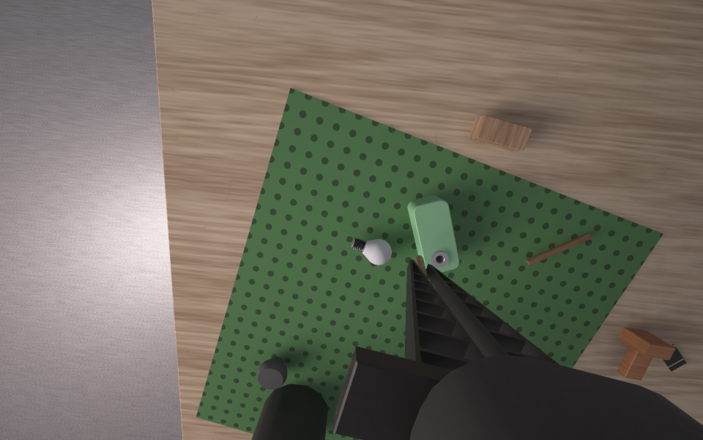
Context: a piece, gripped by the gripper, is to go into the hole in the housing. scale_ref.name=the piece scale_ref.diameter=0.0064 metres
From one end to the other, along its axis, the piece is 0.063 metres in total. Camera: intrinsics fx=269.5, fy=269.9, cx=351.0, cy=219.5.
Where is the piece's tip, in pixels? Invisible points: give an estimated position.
(419, 258)
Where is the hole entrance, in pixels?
(440, 259)
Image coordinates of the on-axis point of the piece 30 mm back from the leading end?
(420, 266)
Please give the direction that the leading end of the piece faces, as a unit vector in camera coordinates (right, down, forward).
[0.21, -0.06, 0.98]
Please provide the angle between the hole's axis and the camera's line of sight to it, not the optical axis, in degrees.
28°
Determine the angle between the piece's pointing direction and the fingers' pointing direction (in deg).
14°
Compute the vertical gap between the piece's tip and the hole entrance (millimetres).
13.9 mm
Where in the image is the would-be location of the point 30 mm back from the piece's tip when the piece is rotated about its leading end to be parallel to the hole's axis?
(428, 274)
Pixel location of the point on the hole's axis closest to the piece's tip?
(445, 265)
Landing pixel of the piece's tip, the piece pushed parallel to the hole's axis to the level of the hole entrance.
(415, 252)
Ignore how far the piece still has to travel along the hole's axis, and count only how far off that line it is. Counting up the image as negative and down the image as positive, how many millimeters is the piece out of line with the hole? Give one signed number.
-6.2 mm
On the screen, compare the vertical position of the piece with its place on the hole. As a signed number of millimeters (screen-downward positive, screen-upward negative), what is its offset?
-6.2 mm
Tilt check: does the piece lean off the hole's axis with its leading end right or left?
Right
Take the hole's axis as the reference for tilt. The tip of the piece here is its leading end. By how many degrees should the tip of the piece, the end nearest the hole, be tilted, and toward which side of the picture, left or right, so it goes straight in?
11° to the left
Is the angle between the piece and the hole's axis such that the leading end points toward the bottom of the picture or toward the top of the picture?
Down
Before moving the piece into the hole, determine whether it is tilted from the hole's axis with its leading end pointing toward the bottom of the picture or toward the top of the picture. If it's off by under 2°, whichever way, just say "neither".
Down
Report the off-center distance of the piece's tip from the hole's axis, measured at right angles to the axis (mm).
23.1 mm
